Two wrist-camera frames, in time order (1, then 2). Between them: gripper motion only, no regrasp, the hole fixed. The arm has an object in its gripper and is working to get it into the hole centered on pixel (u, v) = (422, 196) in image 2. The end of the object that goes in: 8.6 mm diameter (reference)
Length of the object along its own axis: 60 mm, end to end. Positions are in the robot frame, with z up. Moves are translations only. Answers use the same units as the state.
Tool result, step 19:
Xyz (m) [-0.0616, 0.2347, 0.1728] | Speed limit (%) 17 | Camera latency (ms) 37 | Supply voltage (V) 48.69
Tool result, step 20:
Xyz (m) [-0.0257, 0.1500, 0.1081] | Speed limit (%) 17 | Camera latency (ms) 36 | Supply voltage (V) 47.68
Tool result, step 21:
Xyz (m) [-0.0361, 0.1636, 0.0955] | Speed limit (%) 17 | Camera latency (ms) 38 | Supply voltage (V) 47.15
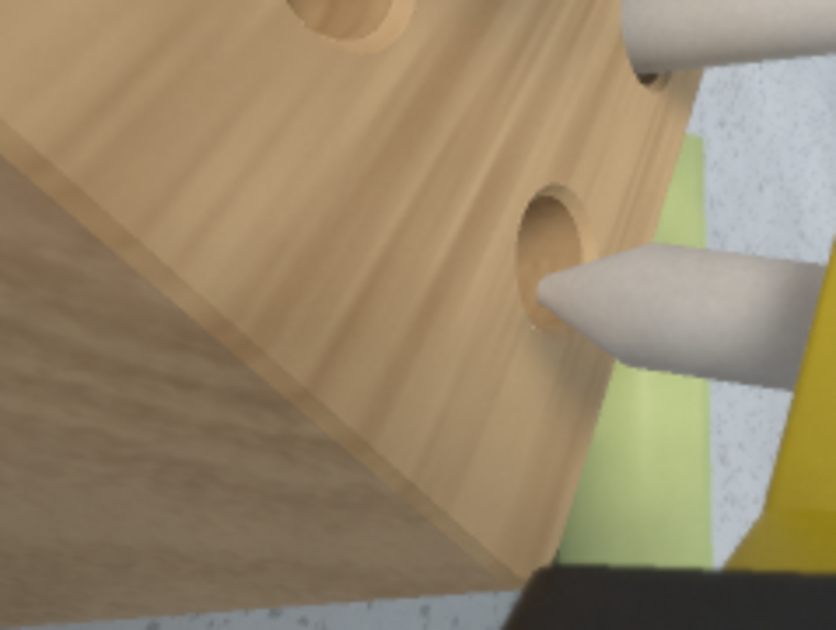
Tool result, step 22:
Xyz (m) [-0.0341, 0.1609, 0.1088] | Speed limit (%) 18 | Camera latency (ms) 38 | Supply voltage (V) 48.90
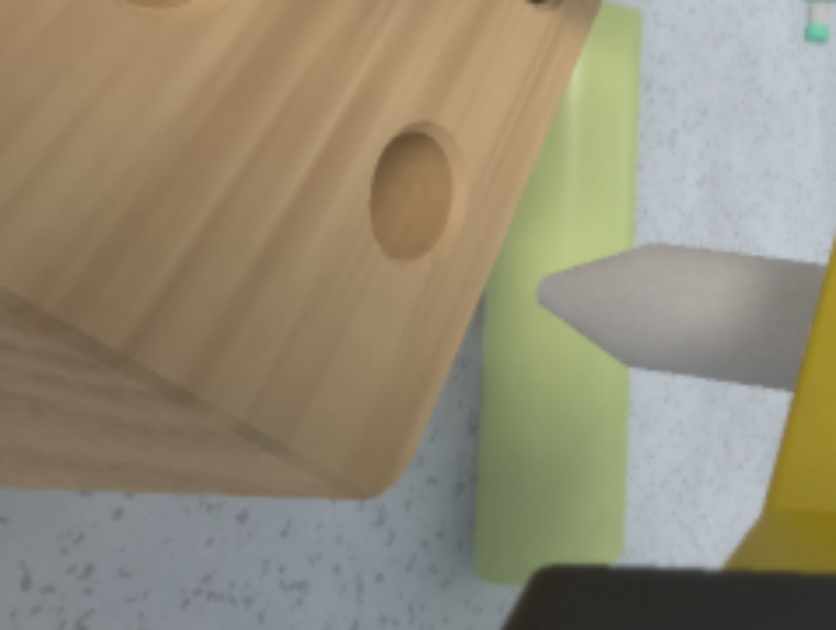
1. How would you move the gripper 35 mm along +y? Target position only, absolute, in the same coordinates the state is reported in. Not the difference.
[-0.0341, 0.1959, 0.1088]
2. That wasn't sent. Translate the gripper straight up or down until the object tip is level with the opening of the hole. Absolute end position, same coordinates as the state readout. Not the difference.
[-0.0341, 0.1609, 0.0916]
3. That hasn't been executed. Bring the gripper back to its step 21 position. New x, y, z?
[-0.0361, 0.1636, 0.0955]
